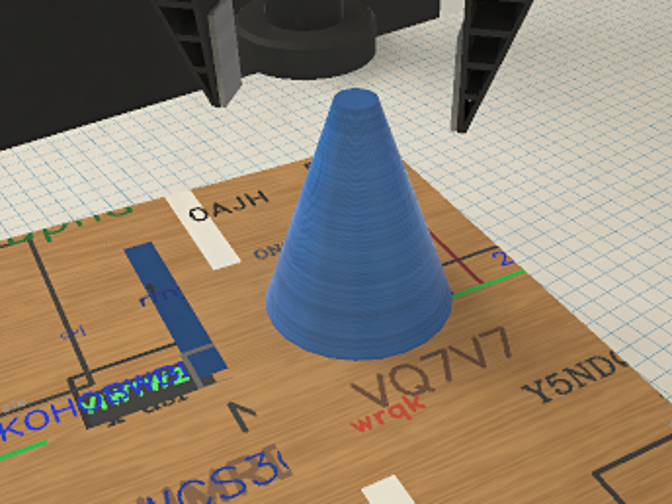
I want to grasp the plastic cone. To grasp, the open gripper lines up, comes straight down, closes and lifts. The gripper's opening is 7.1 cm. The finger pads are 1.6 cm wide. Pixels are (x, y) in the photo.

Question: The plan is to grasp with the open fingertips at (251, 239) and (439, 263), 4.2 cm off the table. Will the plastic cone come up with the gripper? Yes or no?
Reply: No
